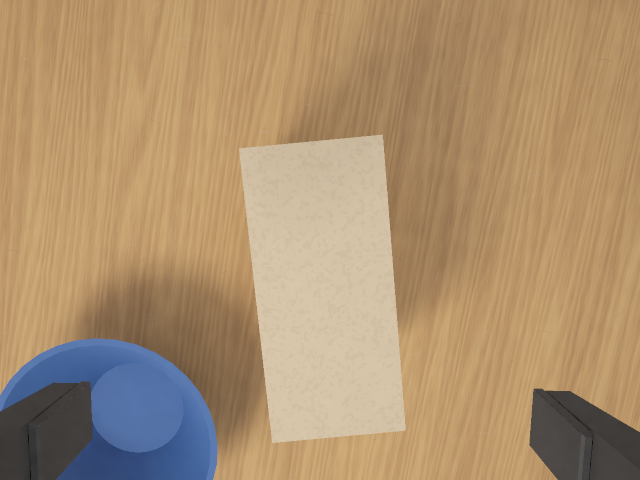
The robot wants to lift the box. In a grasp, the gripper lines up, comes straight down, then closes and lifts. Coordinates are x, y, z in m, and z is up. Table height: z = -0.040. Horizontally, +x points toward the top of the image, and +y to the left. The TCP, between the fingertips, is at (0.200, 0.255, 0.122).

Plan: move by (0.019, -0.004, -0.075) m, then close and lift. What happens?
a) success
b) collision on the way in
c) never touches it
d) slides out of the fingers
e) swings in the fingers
a
